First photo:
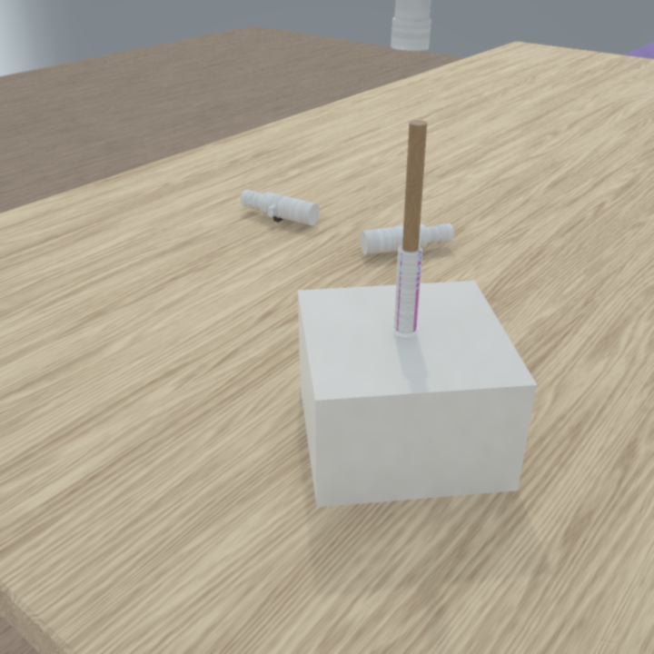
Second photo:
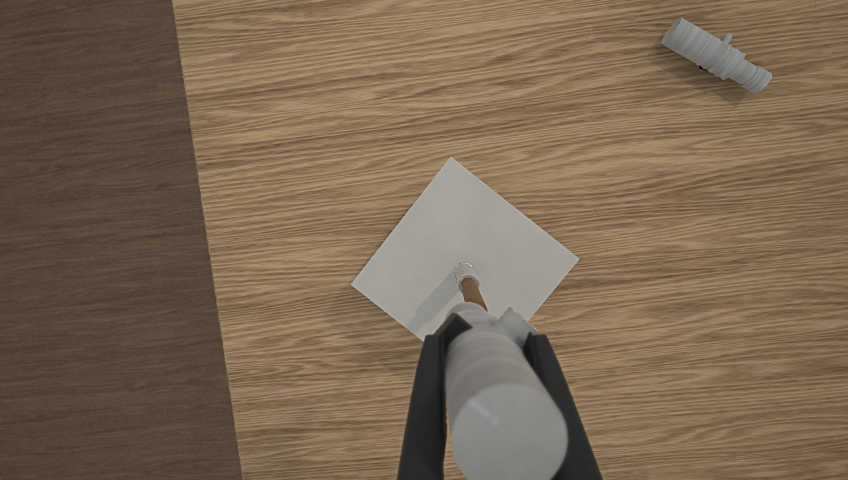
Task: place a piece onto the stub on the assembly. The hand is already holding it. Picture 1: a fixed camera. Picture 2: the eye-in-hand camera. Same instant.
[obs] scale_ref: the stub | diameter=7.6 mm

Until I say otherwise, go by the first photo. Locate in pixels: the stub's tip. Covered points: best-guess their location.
[418, 122]

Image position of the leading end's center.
[409, 47]

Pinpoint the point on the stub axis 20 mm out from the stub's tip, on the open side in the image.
[421, 73]

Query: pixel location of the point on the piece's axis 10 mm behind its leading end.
[411, 20]

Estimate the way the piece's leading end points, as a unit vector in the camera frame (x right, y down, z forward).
[-0.02, 0.86, 0.50]

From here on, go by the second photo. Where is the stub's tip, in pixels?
[477, 310]

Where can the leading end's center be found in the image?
[467, 324]

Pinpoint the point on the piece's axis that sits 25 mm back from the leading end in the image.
[476, 349]

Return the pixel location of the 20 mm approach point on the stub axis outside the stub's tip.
[481, 324]

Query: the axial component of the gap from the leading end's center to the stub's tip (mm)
30.1

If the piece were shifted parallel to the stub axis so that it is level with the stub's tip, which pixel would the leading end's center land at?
[462, 304]

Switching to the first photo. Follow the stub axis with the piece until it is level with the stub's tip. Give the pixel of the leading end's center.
[405, 124]

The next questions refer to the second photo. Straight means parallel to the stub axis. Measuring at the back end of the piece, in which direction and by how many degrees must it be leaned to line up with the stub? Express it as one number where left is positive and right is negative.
+2°

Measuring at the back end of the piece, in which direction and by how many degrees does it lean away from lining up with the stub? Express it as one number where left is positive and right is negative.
-2°

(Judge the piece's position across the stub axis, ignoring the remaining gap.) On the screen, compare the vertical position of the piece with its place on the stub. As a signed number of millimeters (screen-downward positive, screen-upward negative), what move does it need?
+2.3 mm

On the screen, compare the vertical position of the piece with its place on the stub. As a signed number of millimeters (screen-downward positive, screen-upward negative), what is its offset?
-2.3 mm
